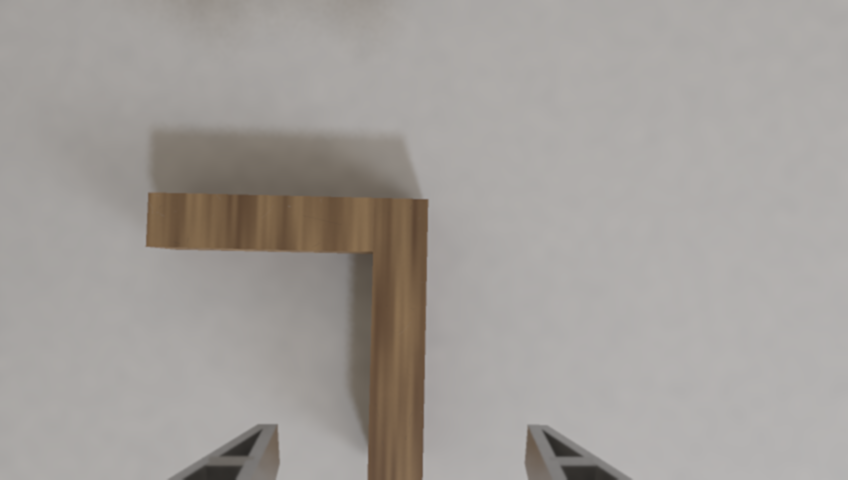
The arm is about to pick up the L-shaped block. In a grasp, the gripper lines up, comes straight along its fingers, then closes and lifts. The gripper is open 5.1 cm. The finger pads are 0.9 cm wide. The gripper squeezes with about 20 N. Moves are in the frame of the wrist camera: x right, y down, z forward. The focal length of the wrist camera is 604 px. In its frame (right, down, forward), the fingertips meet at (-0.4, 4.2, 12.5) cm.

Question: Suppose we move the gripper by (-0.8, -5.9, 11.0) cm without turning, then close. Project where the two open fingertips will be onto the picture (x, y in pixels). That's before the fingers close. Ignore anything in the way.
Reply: (326, 194) and (457, 196)

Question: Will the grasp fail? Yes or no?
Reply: Yes

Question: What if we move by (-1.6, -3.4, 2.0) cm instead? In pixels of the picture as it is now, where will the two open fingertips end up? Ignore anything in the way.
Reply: (233, 273) and (447, 275)
